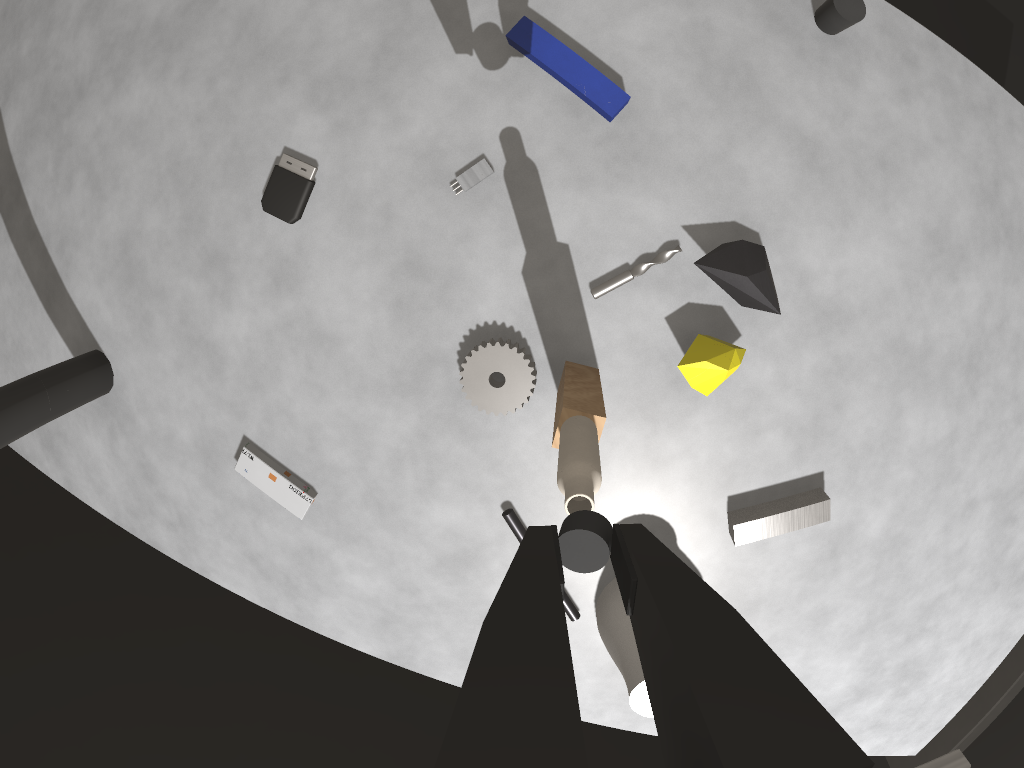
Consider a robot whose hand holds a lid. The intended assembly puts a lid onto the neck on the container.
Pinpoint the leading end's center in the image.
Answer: (587, 531)

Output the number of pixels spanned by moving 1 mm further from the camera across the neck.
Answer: 2.1

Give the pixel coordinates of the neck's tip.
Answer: (579, 506)

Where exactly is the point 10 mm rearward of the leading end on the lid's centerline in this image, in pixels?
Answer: (582, 549)

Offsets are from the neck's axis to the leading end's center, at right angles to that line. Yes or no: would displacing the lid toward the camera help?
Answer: No

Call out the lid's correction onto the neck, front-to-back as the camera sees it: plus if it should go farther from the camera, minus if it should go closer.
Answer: +12 mm

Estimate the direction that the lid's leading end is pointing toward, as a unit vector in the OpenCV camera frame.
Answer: [0.25, -0.32, 0.91]

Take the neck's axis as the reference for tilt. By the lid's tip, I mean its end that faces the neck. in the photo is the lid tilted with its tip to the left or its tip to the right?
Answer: right

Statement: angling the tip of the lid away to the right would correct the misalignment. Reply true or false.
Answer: false

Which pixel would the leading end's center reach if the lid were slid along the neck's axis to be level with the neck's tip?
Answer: (585, 481)

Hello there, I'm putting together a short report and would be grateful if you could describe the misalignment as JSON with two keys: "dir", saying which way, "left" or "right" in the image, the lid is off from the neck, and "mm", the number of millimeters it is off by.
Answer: {"dir": "right", "mm": 3}

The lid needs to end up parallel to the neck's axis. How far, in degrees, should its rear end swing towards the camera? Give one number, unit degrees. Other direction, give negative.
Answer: +2
